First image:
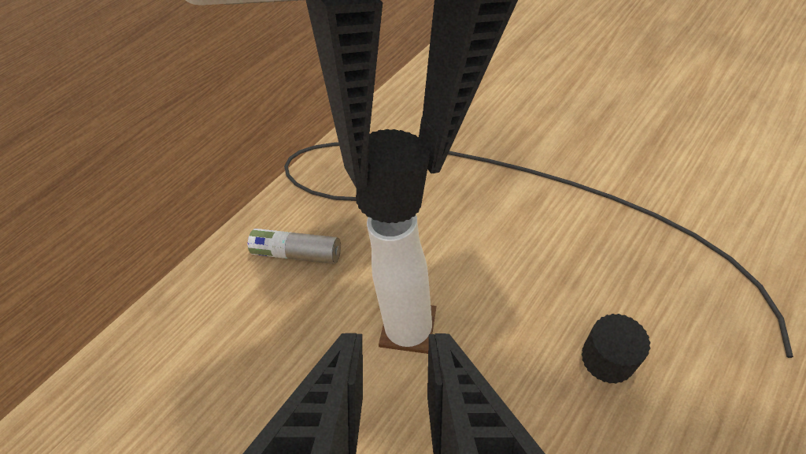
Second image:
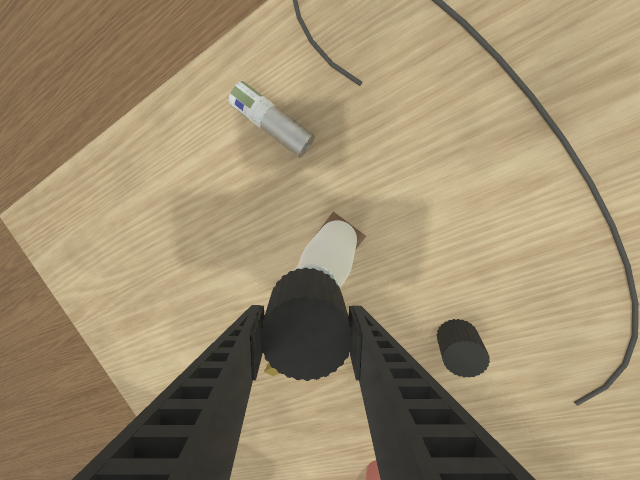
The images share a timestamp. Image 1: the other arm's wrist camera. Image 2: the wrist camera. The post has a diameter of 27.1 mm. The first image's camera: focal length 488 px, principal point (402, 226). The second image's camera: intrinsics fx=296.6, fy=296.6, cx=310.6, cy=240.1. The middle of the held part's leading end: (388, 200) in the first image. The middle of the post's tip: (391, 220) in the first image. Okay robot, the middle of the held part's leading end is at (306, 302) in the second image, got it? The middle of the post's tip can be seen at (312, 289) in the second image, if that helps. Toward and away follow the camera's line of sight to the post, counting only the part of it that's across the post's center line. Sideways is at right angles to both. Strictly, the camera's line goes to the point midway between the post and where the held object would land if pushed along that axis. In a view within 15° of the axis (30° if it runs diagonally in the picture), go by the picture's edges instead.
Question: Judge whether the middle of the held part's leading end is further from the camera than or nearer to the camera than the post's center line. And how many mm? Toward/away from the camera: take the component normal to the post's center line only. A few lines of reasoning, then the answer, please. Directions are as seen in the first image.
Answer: The first image: leading end at (388, 200), post at (391, 220)
The second image: leading end at (306, 302), post at (312, 289)
Let g be the gap along the axis, d the offset away from the first image's camera, and s the offset to the right in the first image
s ≈ 0.1 mm
In the first image it looks 10.3 mm out along the axis: 0.66 g + 0.75 d = 10.3
In the second image it looks 6.3 mm out along the axis: 0.43 g - 0.9 d - 0.11 s = 6.3
Solving: g = 15.3 mm, d = 0.3 mm
Final answer: 0.3 mm further

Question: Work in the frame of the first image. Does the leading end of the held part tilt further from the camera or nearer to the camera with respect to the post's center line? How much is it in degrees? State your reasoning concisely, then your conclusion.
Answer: Leading end at (388, 200)
30 mm back along its center line: (394, 152)
If it were straight, that would be at (381, 155)
The difference has a component of 3.0 px further from the camera
At about 1.43 px/mm, that's 3.0 / 1.43 = 2.1 mm
Its tail end leans asin(2.1 / 30) = 4° that way, so its leading end points nearer to the camera
Final answer: 4° nearer

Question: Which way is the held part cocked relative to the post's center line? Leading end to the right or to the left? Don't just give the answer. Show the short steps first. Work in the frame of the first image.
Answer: Leading end at (388, 200)
30 mm back along its center line: (394, 152)
If it were straight, that would be at (381, 155)
The difference has a component of 12.6 px to the right
At about 2.15 px/mm, that's 12.6 / 2.15 = 5.9 mm
Its tail end leans asin(5.9 / 30) = 11° that way, so its leading end points to the left
Final answer: Left
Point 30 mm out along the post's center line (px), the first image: (385, 180)
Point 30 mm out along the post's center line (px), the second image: (298, 317)
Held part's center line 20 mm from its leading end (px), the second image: (306, 323)
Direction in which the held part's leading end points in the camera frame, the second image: [-0.01, -0.23, 0.97]
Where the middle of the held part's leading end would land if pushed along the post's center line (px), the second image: (312, 289)
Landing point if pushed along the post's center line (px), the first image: (391, 219)
